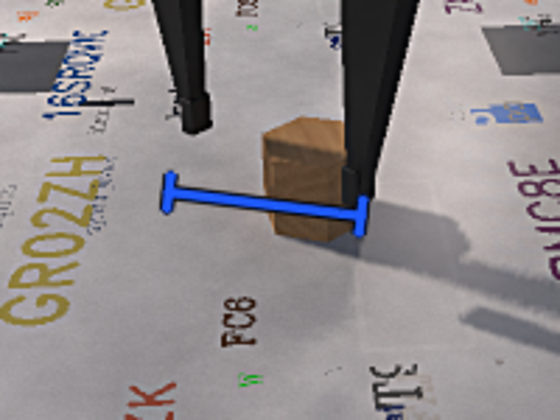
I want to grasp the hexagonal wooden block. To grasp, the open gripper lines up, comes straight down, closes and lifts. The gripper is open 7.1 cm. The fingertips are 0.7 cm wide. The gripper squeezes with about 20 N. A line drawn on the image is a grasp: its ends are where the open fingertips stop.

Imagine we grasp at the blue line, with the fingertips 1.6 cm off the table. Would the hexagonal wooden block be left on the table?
Yes.
